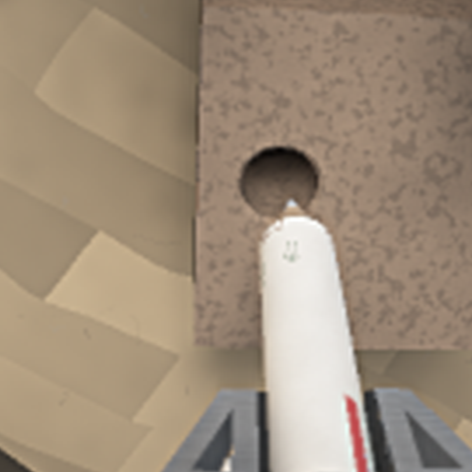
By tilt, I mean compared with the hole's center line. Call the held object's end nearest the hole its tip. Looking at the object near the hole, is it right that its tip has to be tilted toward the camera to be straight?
Yes

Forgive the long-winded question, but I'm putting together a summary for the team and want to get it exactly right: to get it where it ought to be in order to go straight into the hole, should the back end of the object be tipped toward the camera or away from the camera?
Away

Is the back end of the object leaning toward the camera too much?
Yes

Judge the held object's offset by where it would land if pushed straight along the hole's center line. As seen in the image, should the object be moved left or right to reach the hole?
Left

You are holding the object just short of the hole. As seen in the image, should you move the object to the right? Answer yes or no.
No
